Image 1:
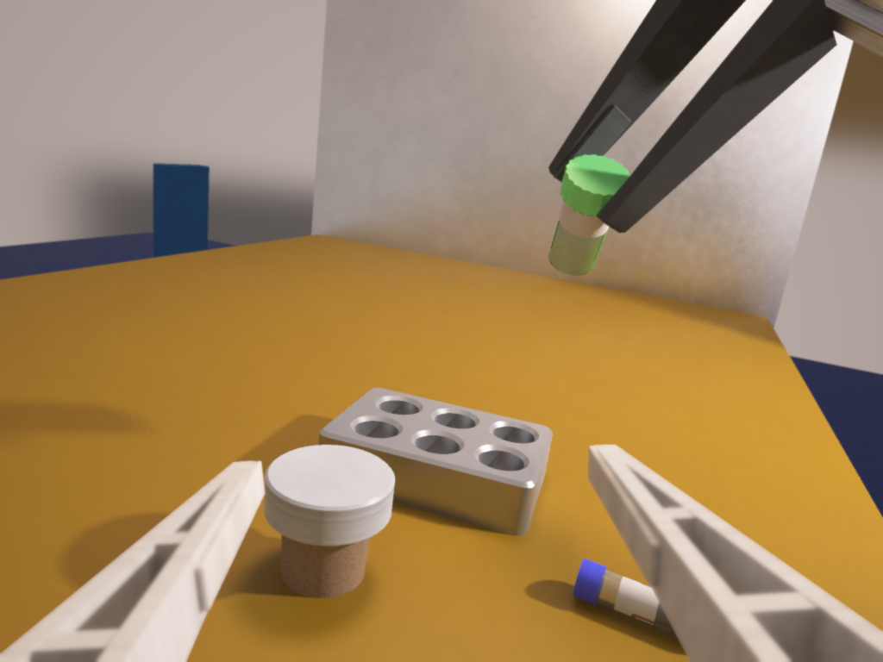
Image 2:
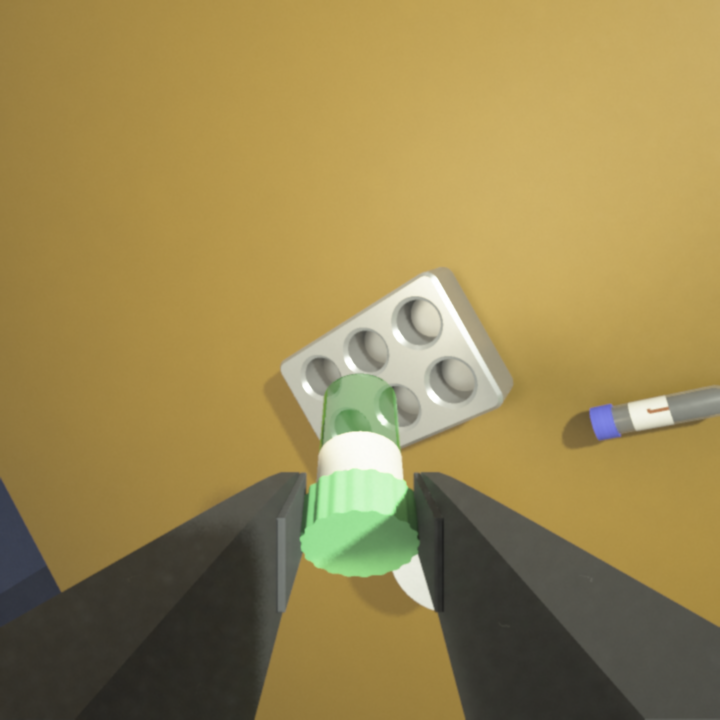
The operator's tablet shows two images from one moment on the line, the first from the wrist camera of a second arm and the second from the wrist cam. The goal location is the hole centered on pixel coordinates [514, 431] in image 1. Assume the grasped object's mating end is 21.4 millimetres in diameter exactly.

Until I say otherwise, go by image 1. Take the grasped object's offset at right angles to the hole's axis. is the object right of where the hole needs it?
yes
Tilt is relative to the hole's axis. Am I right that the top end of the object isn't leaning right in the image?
No
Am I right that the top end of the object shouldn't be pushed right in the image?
Yes
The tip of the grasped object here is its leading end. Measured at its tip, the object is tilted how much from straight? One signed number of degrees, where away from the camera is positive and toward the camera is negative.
+33.6°
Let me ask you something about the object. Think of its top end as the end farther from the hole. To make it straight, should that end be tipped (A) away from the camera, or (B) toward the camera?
A
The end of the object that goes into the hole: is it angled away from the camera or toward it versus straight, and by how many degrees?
Away from the camera, 33.6°
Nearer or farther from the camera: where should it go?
farther
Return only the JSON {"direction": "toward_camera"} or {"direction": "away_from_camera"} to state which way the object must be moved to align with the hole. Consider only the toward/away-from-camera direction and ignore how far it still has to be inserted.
{"direction": "away_from_camera"}
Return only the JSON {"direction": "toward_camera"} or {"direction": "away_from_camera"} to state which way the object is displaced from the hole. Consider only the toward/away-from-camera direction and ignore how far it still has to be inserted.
{"direction": "toward_camera"}
